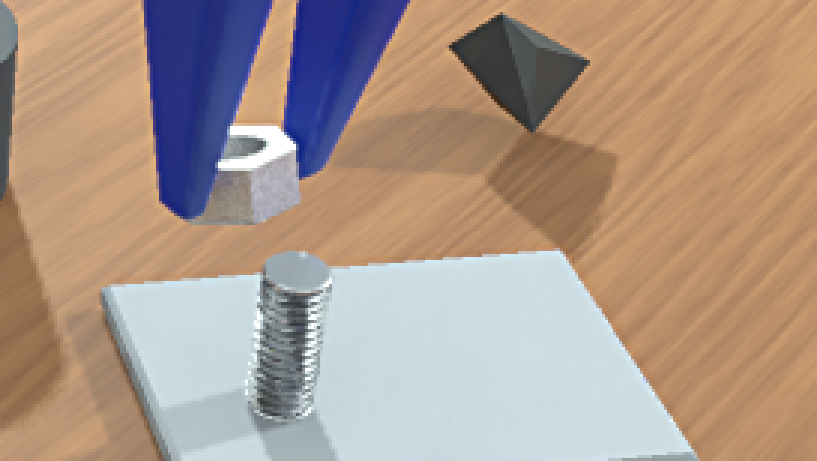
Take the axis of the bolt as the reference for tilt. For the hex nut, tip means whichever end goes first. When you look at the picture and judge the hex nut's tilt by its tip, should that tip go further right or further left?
The tip should go further left.
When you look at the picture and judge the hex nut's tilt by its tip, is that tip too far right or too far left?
The tip is too far right.
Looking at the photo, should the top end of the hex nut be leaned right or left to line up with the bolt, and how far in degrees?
Right, 13°
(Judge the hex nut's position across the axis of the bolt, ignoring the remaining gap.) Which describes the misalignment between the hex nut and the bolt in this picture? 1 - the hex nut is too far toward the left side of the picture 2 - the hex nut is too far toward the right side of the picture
1
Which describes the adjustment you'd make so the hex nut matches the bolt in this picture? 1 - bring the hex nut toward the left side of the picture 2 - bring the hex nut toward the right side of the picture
2
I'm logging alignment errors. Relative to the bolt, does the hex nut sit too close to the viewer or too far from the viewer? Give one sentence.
It sits too far from the viewer.
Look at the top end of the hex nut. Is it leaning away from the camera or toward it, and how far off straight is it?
Away from the camera, 12 degrees
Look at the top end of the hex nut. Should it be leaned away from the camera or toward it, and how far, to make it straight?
Toward the camera, 12 degrees
